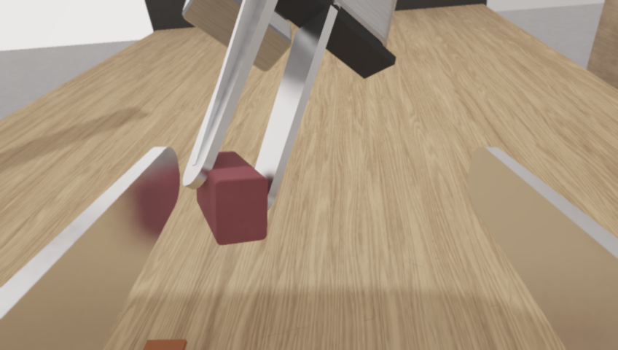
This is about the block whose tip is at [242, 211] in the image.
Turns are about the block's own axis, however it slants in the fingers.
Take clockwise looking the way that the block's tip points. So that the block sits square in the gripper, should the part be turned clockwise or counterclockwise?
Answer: Counterclockwise

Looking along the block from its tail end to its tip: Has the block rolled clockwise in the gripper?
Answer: Yes

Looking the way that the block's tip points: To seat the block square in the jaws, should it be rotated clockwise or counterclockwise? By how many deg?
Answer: Counterclockwise, 30°

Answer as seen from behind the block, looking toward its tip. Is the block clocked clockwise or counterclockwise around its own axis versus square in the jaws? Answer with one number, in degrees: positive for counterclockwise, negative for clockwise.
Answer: -30
